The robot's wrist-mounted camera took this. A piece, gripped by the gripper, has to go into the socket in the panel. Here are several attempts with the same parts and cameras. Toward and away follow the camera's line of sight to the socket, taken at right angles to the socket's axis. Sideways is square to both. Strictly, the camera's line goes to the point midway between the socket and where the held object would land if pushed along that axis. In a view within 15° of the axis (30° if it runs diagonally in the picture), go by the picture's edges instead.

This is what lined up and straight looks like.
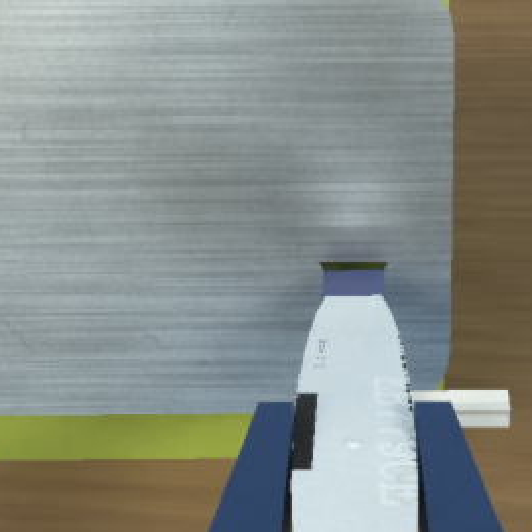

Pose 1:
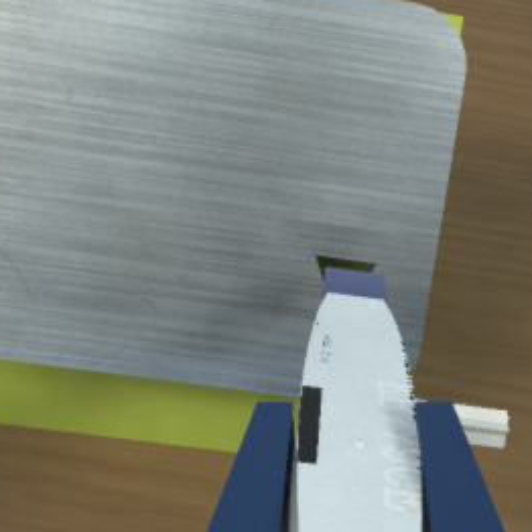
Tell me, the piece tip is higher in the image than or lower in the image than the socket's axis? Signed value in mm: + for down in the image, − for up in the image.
-1.9

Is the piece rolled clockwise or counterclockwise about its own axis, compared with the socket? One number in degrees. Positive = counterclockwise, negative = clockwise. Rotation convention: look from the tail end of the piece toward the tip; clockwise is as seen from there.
+1
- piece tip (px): (353, 280)
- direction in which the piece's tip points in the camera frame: [-0.01, -0.22, 0.98]

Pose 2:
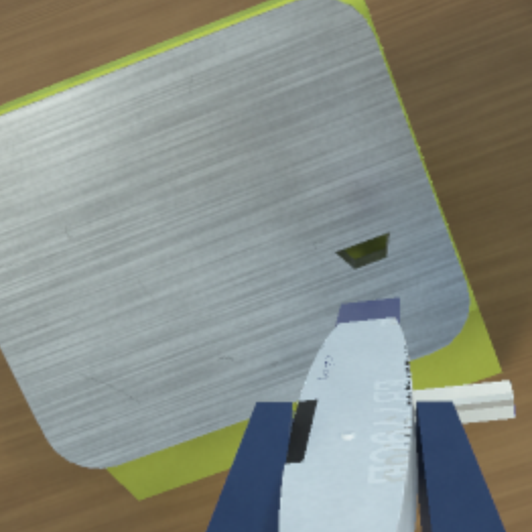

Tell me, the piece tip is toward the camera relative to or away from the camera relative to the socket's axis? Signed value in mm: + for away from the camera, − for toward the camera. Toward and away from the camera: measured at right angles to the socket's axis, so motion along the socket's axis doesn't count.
-0.2

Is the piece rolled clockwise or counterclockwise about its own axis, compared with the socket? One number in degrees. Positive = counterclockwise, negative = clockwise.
-14
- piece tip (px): (371, 310)
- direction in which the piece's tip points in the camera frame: [0.04, -0.14, 0.99]

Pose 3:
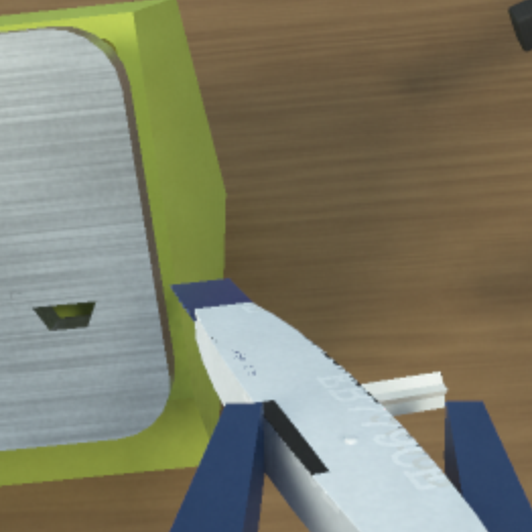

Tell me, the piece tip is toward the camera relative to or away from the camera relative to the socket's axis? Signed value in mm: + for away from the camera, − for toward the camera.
-19.2

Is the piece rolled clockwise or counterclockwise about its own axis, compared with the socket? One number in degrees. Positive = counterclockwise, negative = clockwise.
-6
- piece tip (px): (199, 291)
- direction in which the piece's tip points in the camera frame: [-0.36, -0.19, 0.91]

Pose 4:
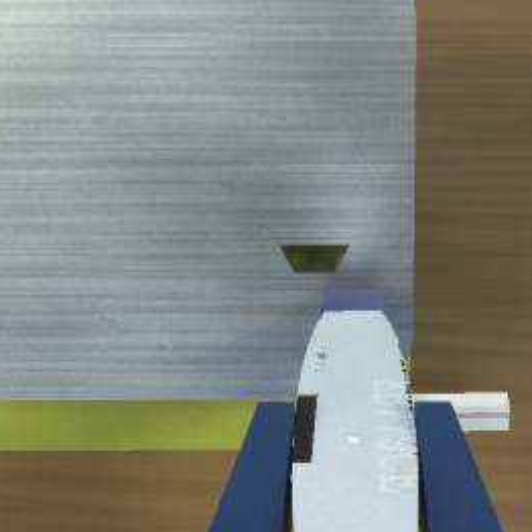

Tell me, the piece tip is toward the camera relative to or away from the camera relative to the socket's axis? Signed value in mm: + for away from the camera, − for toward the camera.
+5.4

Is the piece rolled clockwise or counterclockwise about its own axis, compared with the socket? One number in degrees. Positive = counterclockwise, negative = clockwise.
0
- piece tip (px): (353, 299)
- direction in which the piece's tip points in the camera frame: [-0.01, -0.17, 0.99]

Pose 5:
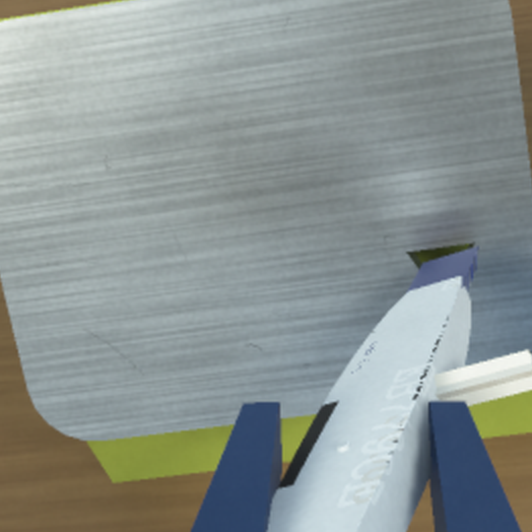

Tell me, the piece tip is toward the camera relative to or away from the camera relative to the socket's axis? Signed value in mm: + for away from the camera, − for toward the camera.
-0.7

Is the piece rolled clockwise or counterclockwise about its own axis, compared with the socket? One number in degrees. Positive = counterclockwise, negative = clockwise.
+12
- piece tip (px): (454, 264)
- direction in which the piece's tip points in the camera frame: [0.23, -0.27, 0.94]

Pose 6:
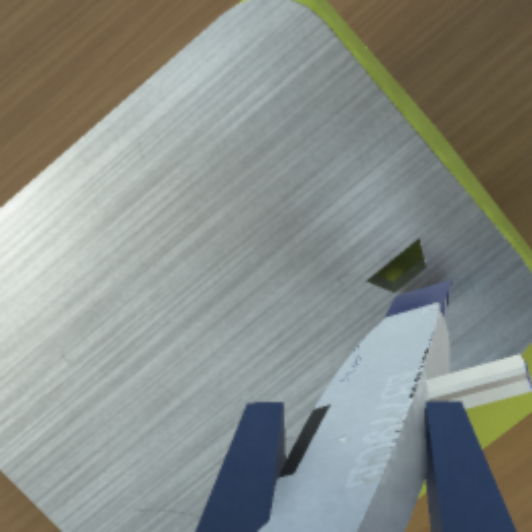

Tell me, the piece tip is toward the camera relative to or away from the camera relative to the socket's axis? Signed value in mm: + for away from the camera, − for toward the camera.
+4.1

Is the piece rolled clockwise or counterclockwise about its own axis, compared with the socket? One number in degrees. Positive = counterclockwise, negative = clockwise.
-21
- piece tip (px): (427, 297)
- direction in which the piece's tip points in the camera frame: [0.17, -0.17, 0.97]

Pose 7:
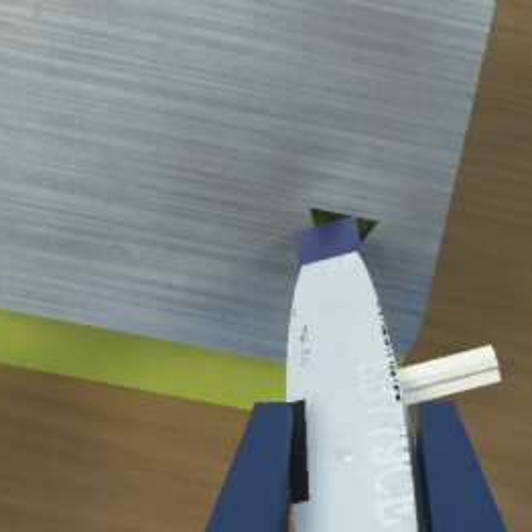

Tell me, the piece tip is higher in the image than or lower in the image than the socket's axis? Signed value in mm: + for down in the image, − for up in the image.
+0.5

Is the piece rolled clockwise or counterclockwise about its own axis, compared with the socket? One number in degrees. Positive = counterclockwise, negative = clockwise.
+26
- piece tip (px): (329, 232)
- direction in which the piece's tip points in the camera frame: [-0.07, -0.35, 0.93]
